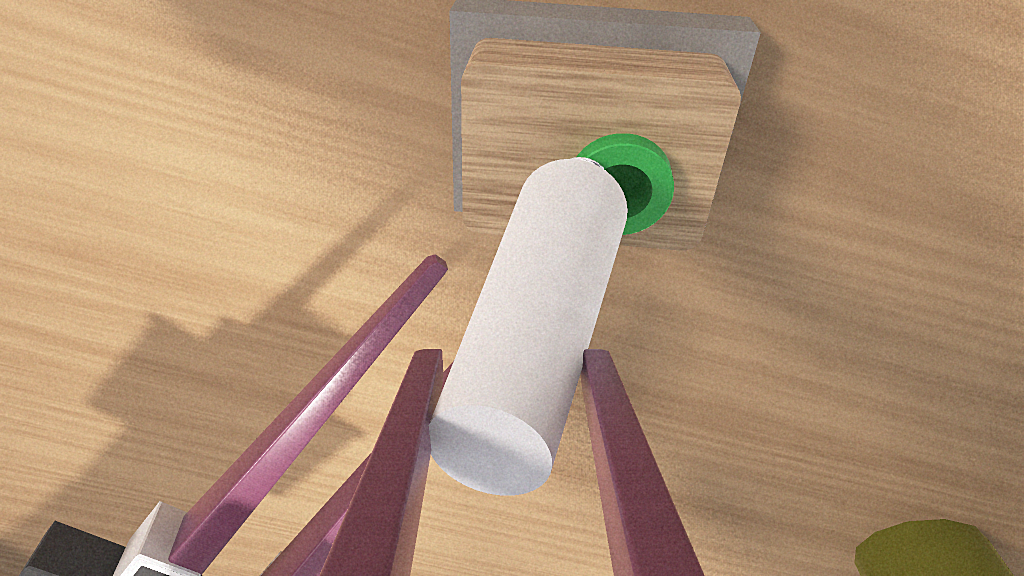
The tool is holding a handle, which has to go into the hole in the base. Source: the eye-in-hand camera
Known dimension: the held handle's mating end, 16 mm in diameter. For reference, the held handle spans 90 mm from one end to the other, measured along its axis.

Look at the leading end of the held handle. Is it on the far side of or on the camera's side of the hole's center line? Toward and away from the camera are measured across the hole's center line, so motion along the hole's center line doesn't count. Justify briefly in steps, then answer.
Tip at (580, 184), hole at (620, 192)
Gap along the axis ≈ 1.9 mm
Pushed straight in, it lands at (581, 180)
Its miss has a component of 14.3 px towards the camera
Scale that way ≈ 3.34 px/mm
Offset = 14.3 / 3.34 = 4.3 mm
Answer: camera's side

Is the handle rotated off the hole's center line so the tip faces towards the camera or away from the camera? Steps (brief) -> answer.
Tip at (580, 184)
50 mm back along its center line: (543, 293)
If it were straight, that would be at (579, 310)
The difference has a component of 16.4 px towards the camera
At about 3.91 px/mm, that's 16.4 / 3.91 = 4.2 mm
Its tail end leans asin(4.2 / 50) = 5° that way, so its tip points away from the camera
Answer: away

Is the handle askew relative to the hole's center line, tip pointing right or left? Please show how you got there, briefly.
Tip at (580, 184)
50 mm back along its center line: (543, 293)
If it were straight, that would be at (579, 310)
The difference has a component of 35.1 px left
At about 5.09 px/mm, that's 35.1 / 5.09 = 6.9 mm
Its tail end leans asin(6.9 / 50) = 8° that way, so its tip points right
Answer: right

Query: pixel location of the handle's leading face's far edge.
(582, 209)

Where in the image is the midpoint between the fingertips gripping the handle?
(512, 363)

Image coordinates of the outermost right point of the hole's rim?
(652, 190)

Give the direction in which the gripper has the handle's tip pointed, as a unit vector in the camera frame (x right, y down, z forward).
[0.24, -0.56, 0.79]
